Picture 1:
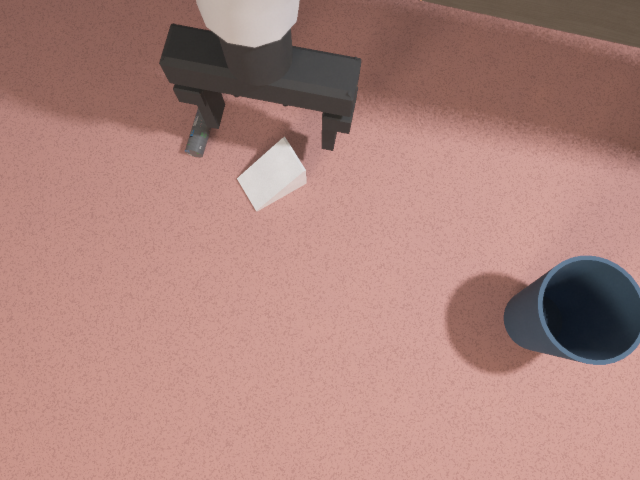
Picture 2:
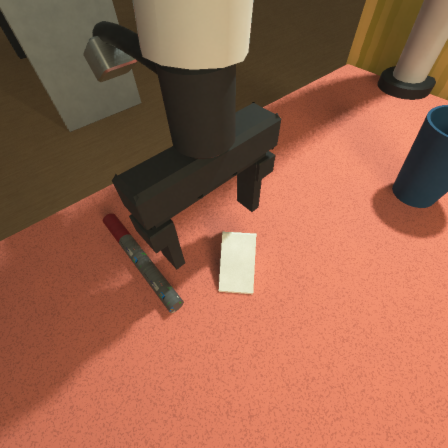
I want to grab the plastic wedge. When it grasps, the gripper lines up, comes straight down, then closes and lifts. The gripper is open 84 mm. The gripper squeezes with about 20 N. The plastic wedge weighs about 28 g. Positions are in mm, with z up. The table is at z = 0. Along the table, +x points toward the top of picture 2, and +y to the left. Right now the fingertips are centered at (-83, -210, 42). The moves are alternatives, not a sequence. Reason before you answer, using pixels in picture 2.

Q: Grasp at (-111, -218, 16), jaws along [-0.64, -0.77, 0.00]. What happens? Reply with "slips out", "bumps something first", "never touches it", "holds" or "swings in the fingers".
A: Open fingertips: (191, 245) and (256, 294)
Their height above the table: 16 mm
Way in: clear.
The fingers overlap it by 7 mm from their tips.
They meet a corner or a slope.
That's too steep for friction to hold.
Answer: slips out

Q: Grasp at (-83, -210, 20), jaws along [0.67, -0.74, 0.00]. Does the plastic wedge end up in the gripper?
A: Open fingertips: (182, 267) and (243, 220)
Their height above the table: 20 mm
Way in: clear.
The fingers overlap it by 13 mm from their tips.
They only catch its edge, so the first finger pushes it aside.
Answer: No.
